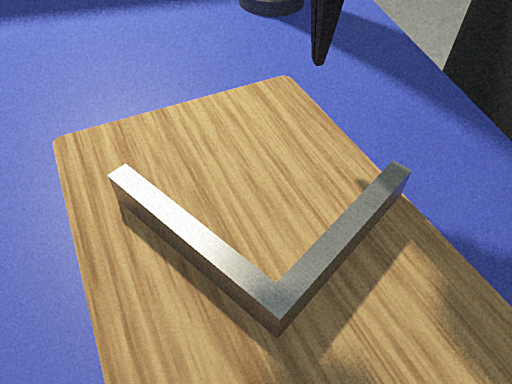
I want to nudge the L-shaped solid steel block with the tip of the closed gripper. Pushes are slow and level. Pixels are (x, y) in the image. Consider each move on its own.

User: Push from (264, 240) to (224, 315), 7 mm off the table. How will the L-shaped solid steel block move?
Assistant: It slides along with almost no turn.

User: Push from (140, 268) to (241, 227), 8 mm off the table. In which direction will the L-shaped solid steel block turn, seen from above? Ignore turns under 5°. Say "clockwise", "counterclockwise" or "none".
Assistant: clockwise

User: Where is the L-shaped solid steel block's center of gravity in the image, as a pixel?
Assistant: (265, 237)

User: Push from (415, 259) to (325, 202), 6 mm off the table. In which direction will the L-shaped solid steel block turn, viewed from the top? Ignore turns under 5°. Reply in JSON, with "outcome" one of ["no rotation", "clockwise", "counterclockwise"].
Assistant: {"outcome": "counterclockwise"}

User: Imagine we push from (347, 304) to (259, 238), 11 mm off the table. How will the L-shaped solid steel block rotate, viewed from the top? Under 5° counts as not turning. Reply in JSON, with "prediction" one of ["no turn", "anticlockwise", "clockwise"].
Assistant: {"prediction": "no turn"}

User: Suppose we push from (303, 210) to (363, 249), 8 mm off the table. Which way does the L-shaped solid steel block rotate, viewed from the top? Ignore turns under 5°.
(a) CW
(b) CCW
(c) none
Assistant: a

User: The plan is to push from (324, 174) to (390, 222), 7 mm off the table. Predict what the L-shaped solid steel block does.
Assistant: It slides, and turns clockwise by about 15° (seen from above).

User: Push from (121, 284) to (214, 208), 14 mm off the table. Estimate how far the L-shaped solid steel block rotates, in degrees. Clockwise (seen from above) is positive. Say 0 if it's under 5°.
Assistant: 19

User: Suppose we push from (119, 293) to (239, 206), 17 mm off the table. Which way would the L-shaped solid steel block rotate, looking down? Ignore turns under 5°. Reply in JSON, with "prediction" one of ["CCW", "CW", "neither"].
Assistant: {"prediction": "CW"}

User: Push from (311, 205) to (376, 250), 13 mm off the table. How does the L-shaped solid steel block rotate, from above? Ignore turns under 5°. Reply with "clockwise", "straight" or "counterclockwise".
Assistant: clockwise
